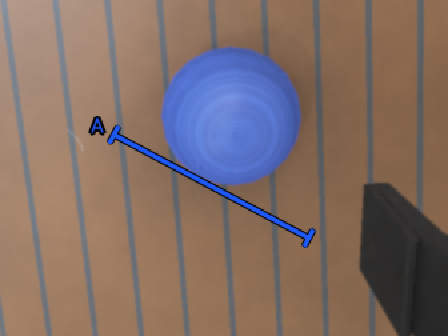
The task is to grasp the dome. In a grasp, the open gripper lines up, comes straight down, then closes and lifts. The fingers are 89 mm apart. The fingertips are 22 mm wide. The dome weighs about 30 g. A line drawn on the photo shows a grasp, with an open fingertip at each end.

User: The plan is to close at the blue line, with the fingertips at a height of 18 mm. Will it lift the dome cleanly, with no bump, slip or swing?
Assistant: No
